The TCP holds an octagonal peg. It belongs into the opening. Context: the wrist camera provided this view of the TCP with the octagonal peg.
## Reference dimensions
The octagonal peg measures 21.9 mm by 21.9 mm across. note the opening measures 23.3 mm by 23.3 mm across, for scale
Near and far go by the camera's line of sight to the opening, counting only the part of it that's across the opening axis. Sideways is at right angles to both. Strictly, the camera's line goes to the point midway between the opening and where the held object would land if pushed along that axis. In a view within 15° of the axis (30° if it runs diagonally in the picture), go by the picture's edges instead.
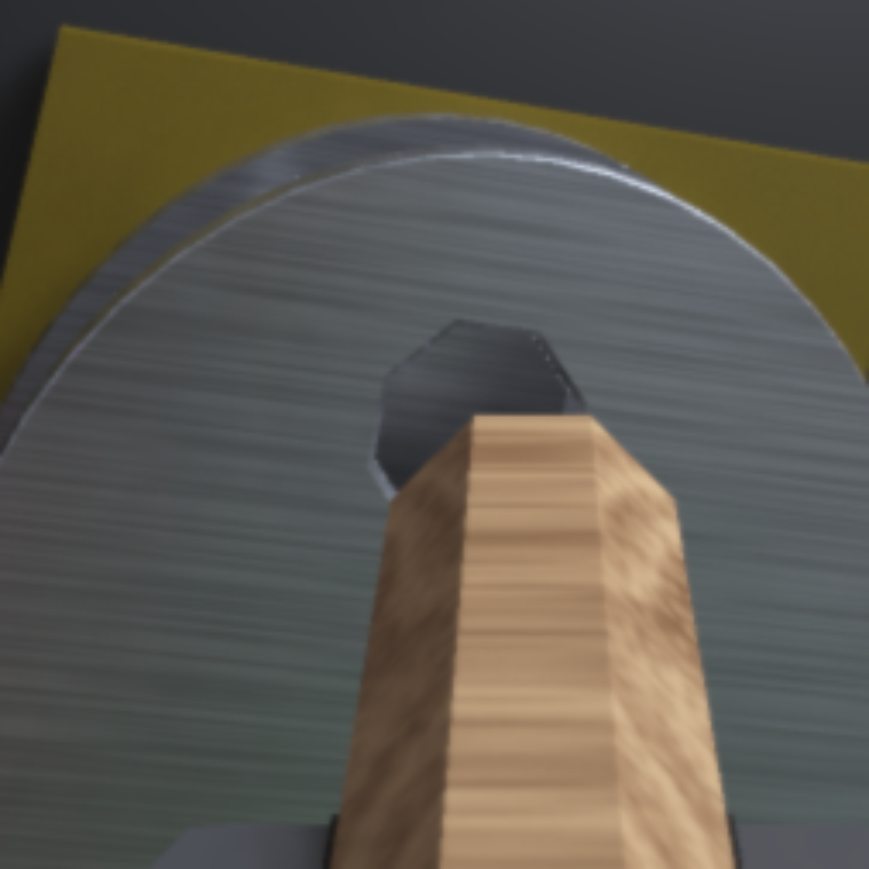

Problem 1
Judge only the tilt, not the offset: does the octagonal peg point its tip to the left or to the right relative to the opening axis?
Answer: right
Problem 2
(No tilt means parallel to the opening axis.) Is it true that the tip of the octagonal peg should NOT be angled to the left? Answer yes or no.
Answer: no
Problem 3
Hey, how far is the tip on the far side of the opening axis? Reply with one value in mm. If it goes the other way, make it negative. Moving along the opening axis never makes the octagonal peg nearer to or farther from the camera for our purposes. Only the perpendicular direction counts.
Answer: -17.1
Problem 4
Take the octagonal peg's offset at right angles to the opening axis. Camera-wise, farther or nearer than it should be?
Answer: Nearer
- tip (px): (532, 558)
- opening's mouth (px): (478, 434)
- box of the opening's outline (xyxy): [376, 328, 577, 542]
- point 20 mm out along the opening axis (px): (514, 493)
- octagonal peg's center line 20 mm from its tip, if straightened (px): (599, 674)
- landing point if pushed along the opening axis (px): (394, 318)
